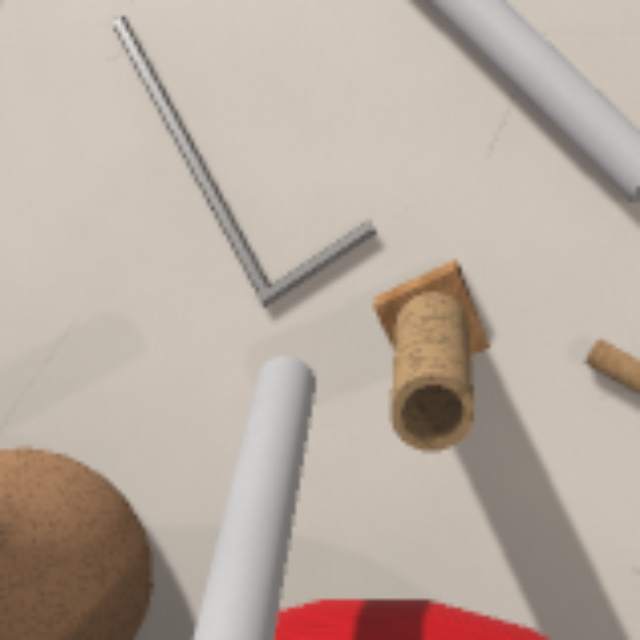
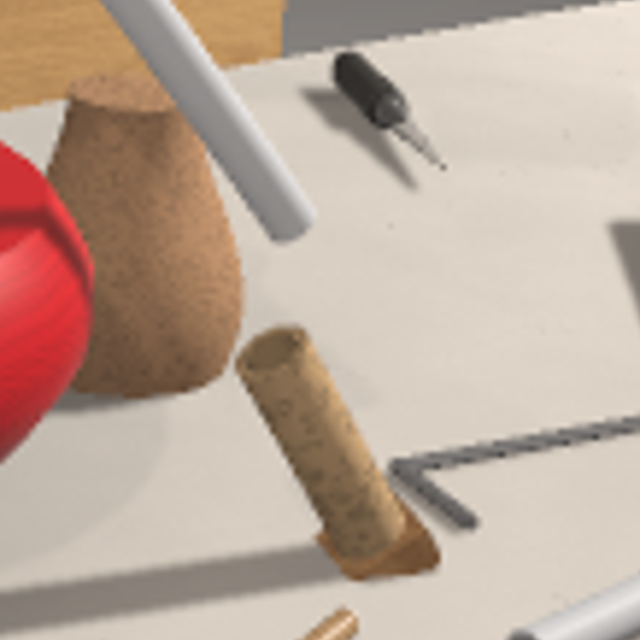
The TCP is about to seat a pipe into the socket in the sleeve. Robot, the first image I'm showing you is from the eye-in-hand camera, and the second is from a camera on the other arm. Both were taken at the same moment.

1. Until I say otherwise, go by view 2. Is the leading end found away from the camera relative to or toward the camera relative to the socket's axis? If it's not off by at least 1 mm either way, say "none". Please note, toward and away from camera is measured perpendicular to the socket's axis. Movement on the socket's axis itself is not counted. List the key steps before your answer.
View 2: leading end at (293, 225), socket at (271, 352)
View 1: leading end at (286, 383), socket at (432, 413)
Let g be the gap along the axis, d the offset away from view 2's camera, and s the offset to the right in view 2
s ≈ 13.2 mm
In view 2 it looks 16.3 mm out along the axis: 0.84 g + 0.54 d - 0.01 s = 16.3
In view 1 it looks -21.8 mm across the axis (right is positive): -0.98 d - 0.22 s = -21.8
Solving: g = 7.2 mm, d = 19.3 mm
Answer: away
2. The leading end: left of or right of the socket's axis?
right
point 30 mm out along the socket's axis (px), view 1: (432, 495)
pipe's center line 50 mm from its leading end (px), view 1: (249, 565)
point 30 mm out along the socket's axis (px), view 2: (189, 206)
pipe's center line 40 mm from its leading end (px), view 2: (164, 40)
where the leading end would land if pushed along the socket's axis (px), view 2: (311, 258)
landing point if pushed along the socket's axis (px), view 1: (290, 367)
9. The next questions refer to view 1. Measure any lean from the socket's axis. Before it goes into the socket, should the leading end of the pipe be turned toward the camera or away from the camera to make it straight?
away
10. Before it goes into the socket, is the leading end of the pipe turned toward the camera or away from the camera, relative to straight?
toward
